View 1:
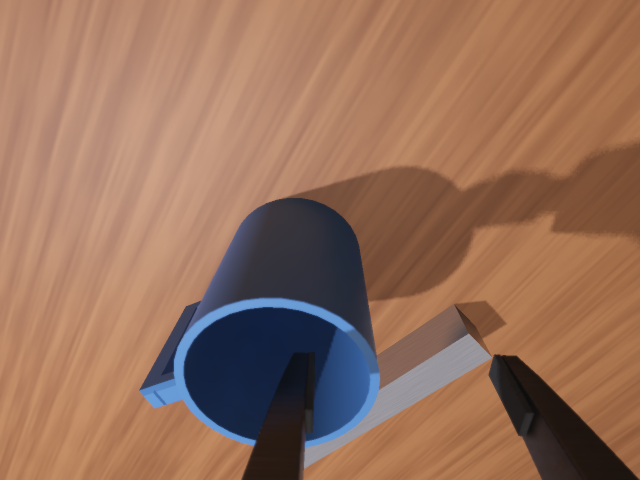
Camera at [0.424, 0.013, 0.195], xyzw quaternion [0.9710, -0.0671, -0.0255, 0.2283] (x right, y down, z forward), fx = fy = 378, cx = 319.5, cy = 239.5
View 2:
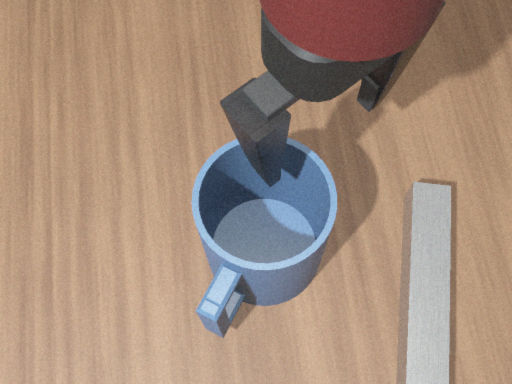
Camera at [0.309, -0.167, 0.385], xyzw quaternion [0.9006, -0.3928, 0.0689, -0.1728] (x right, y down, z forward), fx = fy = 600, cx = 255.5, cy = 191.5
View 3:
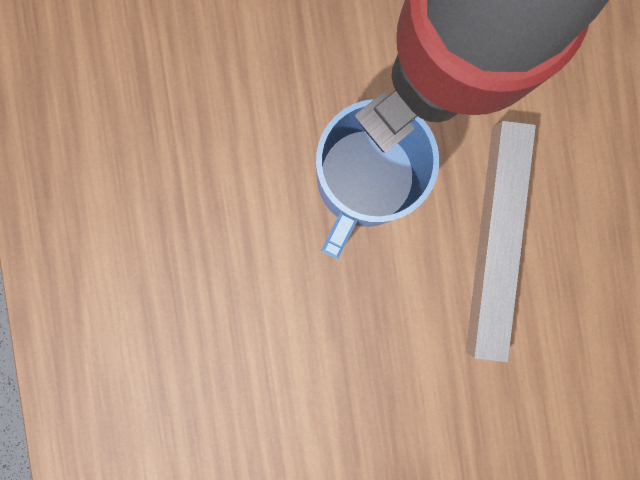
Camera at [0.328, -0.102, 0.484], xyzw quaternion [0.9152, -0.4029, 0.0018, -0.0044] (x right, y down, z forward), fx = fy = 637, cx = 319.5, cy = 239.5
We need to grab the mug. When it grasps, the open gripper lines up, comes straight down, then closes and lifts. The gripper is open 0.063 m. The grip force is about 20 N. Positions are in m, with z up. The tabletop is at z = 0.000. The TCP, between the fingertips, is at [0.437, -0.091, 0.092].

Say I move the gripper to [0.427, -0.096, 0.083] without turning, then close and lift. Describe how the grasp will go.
It's held firmly, and lifts cleanly.

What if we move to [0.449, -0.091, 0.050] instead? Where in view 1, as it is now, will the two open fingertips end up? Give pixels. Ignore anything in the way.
[343, 292] and [482, 293]

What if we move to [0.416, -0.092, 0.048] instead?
[273, 299] and [407, 300]

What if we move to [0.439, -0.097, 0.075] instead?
[323, 342] and [477, 344]
